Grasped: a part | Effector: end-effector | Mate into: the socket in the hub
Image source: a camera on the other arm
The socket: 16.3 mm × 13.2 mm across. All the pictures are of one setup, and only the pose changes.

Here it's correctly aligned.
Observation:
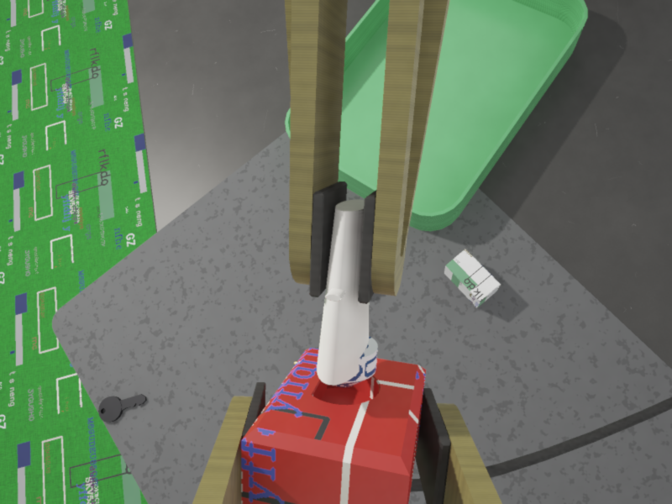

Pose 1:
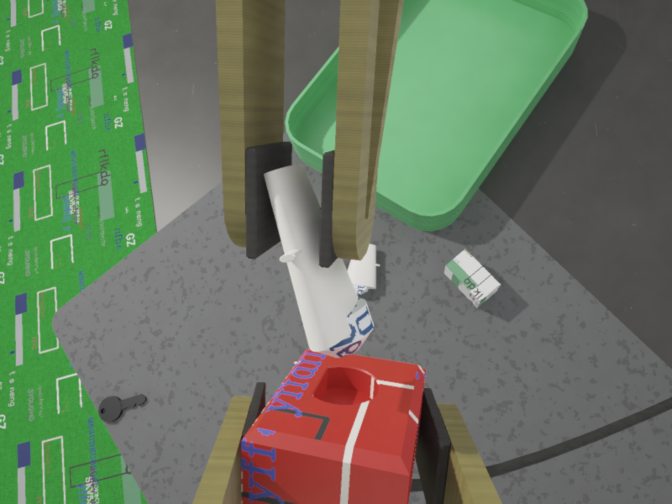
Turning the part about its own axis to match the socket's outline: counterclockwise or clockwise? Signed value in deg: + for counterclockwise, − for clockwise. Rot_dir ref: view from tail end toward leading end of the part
0
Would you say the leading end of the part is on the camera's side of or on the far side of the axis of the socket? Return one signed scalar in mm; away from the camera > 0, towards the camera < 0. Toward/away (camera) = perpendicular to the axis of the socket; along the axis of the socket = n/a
-5
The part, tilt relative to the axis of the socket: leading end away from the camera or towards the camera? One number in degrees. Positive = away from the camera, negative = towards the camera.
-5

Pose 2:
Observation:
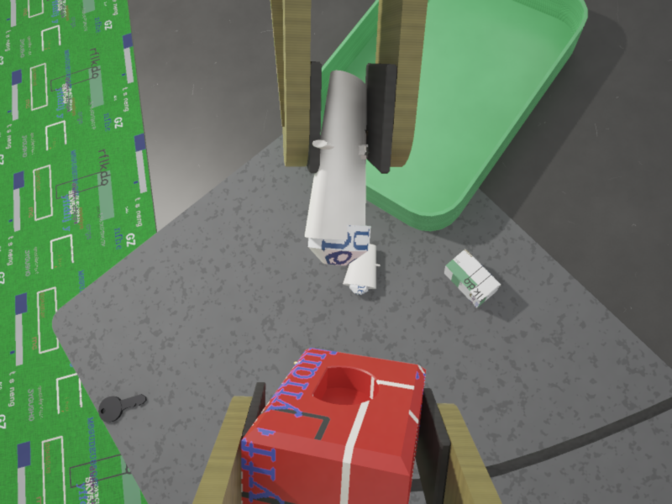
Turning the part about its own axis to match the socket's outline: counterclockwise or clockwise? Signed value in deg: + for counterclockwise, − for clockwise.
8
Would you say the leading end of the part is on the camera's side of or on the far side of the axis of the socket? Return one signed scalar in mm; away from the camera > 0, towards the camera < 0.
5
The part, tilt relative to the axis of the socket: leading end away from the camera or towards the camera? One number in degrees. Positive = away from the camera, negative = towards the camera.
-11

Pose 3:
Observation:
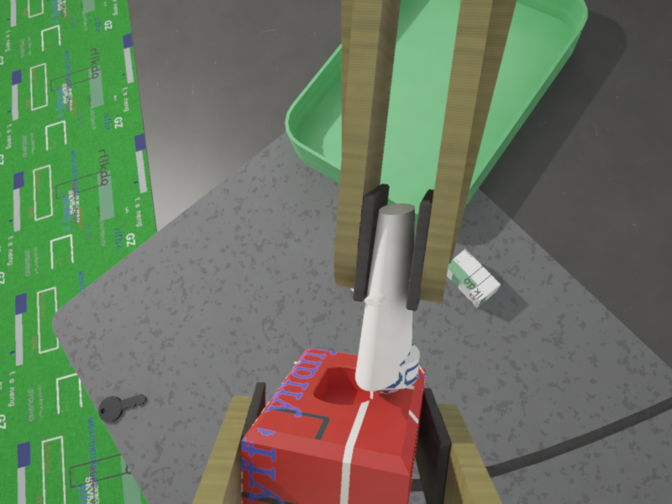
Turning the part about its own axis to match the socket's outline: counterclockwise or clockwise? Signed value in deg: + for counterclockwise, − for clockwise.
8
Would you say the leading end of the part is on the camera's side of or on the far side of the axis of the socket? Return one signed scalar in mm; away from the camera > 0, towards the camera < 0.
-1
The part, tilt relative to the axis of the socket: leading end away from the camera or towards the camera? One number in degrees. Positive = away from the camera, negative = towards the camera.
0

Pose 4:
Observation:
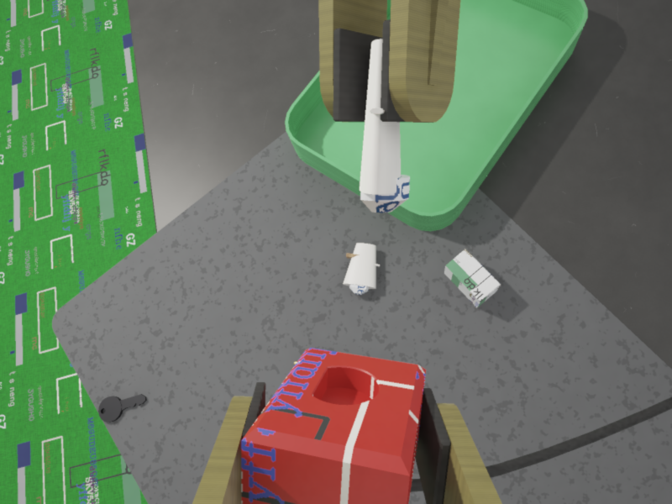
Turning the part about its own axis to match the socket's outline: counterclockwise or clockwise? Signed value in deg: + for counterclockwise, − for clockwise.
-3
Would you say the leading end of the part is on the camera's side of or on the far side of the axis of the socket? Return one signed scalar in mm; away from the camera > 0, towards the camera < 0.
26
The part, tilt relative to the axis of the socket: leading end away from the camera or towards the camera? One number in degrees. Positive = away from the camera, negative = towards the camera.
-1

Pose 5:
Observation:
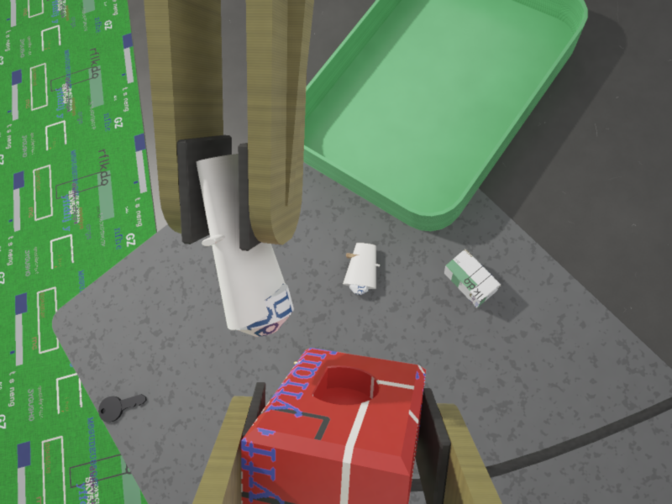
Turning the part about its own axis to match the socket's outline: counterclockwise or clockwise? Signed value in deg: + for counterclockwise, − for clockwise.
0
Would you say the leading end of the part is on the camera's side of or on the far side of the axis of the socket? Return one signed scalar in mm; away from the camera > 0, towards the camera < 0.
5
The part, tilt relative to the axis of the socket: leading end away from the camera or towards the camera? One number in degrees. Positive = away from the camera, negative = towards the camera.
-4

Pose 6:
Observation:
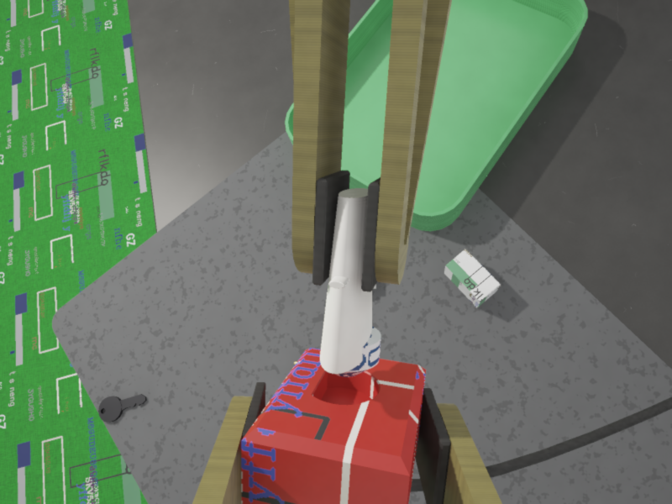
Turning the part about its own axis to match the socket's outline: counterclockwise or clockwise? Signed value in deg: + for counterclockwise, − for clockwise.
0
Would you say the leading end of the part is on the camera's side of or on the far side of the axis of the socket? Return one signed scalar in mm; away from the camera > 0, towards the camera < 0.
0
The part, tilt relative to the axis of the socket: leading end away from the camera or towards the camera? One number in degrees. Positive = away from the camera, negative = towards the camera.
0

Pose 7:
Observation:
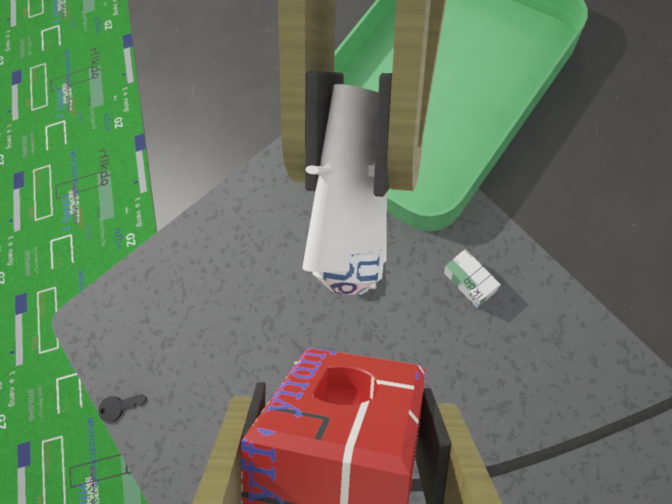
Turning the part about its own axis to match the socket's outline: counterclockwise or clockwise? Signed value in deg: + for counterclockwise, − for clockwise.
24
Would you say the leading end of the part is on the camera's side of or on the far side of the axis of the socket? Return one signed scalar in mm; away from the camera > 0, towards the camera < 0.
-3
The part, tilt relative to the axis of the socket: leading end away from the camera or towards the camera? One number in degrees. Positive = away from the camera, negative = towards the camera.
-5
